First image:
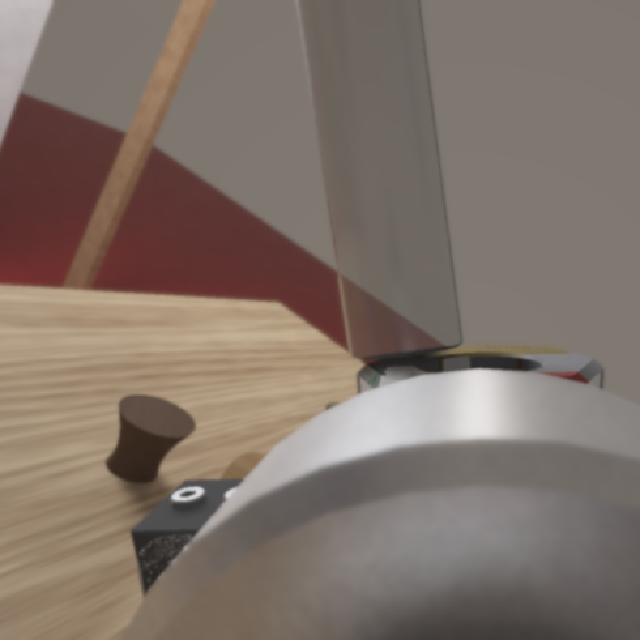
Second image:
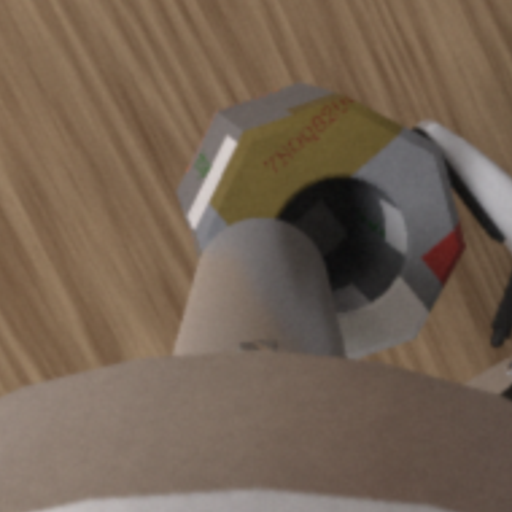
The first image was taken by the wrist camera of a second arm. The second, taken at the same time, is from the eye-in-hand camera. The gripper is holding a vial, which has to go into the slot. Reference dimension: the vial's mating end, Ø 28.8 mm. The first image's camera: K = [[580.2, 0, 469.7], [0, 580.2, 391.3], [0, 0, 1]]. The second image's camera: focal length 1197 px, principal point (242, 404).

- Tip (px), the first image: (407, 352)
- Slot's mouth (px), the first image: (480, 362)
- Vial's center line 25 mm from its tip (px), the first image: (394, 252)
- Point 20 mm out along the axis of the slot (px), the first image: (478, 279)
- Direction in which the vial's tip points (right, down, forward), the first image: [0.12, 0.98, 0.14]
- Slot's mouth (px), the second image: (340, 246)
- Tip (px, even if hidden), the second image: (261, 282)
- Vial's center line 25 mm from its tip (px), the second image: (260, 308)
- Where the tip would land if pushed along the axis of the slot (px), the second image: (260, 281)
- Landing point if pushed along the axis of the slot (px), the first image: (408, 360)

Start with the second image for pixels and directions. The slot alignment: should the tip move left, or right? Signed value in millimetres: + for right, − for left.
18

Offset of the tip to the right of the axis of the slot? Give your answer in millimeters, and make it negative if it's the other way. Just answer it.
-18

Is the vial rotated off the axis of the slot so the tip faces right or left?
Right

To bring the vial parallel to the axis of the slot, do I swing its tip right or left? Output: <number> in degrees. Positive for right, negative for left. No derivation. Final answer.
-8

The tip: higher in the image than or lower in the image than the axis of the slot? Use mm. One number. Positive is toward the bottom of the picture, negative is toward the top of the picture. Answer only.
7

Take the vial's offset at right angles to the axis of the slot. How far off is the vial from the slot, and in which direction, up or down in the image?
7 mm down
